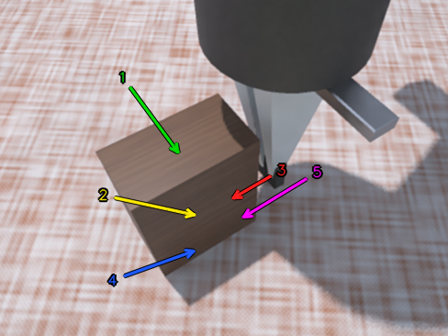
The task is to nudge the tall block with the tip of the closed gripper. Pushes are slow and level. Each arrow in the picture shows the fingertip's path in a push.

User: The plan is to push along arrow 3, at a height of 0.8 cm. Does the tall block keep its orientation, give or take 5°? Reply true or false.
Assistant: true
